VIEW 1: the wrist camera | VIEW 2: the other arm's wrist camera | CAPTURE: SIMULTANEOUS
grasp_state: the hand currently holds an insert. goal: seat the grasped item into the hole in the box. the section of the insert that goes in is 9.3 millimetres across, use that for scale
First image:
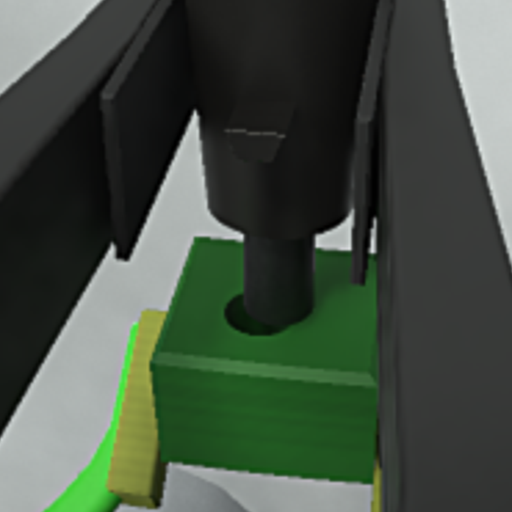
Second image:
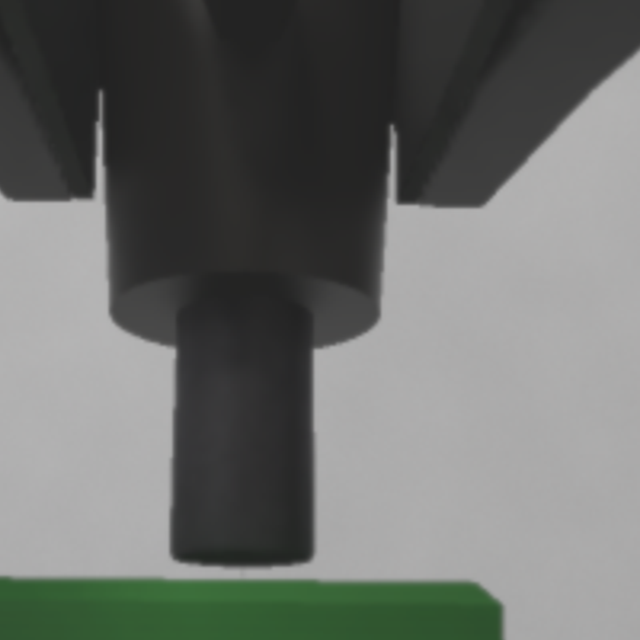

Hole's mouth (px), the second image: x=202, y=579
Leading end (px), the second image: x=242, y=559
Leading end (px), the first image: x=279, y=307
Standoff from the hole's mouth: 1 mm
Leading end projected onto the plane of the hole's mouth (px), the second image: x=241, y=579
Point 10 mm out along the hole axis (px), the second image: x=206, y=419

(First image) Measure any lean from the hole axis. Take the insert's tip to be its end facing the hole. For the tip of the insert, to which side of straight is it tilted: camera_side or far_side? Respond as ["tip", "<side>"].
["tip", "camera_side"]

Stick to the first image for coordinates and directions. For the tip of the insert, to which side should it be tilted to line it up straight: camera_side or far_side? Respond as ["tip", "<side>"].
["tip", "far_side"]
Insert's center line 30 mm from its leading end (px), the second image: x=247, y=131
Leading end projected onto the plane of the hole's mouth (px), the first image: x=279, y=314
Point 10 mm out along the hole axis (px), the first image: x=259, y=253

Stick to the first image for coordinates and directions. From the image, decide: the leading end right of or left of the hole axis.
Right

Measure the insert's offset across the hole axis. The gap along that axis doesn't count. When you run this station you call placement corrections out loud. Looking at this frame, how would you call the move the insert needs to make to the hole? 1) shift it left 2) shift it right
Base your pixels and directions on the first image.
1
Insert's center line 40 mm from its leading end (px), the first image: x=283, y=24
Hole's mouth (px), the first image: x=260, y=312
